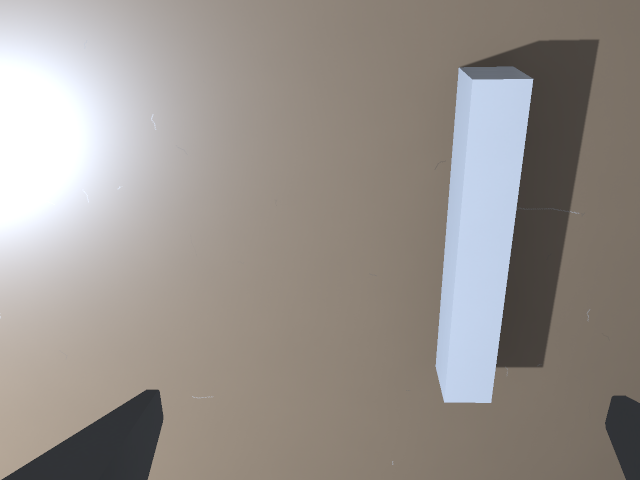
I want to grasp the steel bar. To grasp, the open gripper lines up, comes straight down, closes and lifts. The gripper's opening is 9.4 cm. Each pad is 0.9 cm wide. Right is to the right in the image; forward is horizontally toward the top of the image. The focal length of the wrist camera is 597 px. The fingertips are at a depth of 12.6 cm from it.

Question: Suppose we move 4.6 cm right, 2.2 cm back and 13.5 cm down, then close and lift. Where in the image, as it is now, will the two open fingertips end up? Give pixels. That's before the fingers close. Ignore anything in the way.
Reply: (357, 234) and (577, 235)

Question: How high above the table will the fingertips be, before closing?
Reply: 1.2 cm

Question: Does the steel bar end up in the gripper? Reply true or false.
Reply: true

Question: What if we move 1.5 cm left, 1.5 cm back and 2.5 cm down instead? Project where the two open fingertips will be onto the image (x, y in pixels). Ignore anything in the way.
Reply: (136, 381) and (496, 386)

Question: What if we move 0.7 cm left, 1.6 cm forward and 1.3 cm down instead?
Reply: (139, 305) and (567, 309)

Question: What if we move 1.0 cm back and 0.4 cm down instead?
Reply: (170, 426) and (592, 432)

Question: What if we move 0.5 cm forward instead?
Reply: (158, 383) and (613, 389)

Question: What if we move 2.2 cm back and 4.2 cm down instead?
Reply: (208, 365) and (532, 369)
